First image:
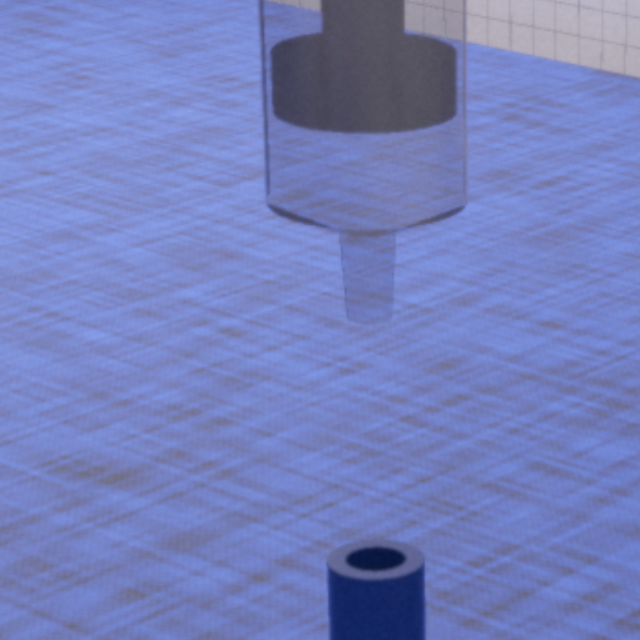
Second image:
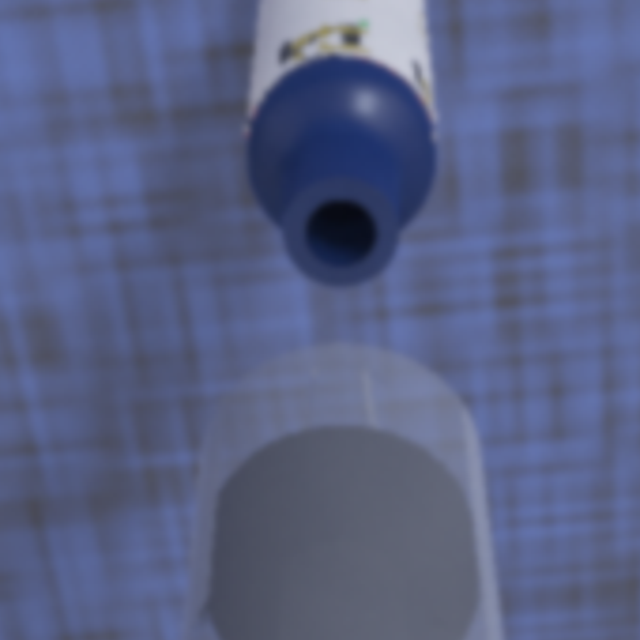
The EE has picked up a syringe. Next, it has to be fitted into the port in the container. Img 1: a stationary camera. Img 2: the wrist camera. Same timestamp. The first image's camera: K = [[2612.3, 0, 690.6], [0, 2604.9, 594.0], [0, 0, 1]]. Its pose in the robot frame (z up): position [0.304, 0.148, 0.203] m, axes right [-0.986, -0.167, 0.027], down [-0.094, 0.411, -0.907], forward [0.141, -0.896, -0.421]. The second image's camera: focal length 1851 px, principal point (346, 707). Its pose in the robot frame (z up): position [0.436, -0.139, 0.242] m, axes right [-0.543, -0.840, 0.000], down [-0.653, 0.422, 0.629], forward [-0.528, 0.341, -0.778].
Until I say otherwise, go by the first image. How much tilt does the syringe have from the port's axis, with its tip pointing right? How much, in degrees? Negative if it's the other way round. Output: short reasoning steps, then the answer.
Tip at (369, 317)
30 mm back along its center line: (363, 28)
If it were straight, that would be at (361, 28)
The difference has a component of 1.7 px right
At about 10.22 px/mm, that's 1.7 / 10.22 = 0.2 mm
Its back end leans asin(0.2 / 30) = 0° that way
So: 0

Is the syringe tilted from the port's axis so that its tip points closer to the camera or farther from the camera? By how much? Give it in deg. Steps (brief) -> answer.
Tip at (369, 317)
30 mm back along its center line: (363, 28)
If it were straight, that would be at (361, 28)
The difference has a component of 0.3 px farther from the camera
At about 2.28 px/mm, that's 0.3 / 2.28 = 0.1 mm
Its back end leans asin(0.1 / 30) = 0° that way
So: 0 degrees
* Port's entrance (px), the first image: (375, 558)
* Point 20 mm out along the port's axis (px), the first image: (371, 384)
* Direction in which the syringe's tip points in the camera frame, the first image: [-0.03, 0.91, 0.42]
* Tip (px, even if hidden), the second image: (340, 384)
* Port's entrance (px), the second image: (341, 233)
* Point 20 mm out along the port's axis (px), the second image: (340, 339)
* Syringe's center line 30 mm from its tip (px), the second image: (342, 611)
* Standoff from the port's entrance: 27.4 mm
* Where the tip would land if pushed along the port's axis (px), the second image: (340, 233)
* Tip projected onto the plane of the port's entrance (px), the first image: (375, 558)
